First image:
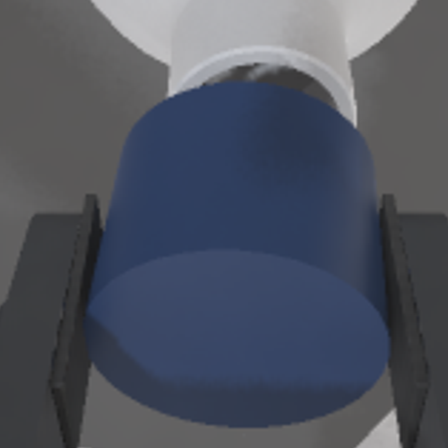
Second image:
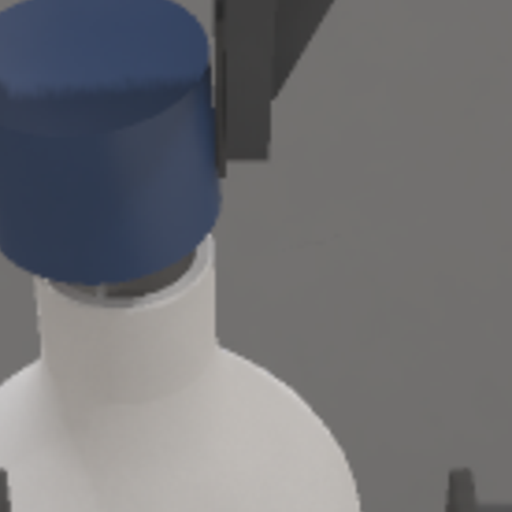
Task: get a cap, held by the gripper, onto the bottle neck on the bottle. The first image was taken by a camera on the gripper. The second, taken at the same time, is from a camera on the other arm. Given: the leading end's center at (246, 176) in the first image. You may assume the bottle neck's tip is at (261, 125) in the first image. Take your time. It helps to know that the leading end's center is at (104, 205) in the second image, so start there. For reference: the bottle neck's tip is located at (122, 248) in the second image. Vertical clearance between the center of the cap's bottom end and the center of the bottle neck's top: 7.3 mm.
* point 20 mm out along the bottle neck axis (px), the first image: (265, 264)
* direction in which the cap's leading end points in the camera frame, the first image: [0.06, -0.64, 0.77]
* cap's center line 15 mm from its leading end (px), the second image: (89, 102)
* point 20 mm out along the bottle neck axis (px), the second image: (113, 112)
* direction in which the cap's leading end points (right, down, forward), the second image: [0.06, 0.73, 0.68]
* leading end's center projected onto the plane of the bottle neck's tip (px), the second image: (108, 252)
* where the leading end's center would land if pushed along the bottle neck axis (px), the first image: (246, 131)
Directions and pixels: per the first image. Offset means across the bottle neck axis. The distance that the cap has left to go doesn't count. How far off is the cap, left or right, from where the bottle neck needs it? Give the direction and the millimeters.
1.7 mm left
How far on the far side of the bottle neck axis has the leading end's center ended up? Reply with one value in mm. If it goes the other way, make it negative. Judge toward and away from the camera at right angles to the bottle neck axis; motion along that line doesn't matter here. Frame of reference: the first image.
0.8
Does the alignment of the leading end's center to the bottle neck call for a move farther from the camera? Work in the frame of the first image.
no
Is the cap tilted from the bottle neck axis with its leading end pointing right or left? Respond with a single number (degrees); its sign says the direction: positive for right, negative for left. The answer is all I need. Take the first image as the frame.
3
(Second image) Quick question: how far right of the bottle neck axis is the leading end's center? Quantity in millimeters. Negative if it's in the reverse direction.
-1.7
